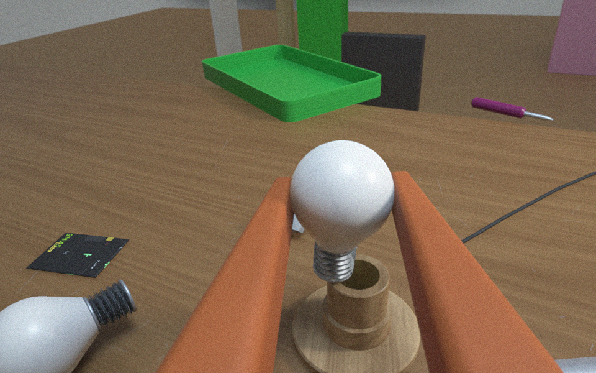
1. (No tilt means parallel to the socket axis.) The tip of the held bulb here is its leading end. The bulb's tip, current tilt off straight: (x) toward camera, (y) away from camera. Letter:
y
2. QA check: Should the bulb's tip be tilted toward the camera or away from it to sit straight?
The tip should be tilted 4° toward the camera.
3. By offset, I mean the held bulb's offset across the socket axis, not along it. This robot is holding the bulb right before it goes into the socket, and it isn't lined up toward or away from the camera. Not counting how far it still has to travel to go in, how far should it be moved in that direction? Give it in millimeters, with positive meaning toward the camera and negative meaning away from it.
+1 mm
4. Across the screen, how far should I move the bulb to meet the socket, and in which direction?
10 mm to the right
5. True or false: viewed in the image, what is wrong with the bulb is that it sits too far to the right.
False
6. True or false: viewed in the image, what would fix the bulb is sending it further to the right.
True
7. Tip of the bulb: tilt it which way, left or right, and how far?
6° to the right
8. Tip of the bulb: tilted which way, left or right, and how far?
6° to the left
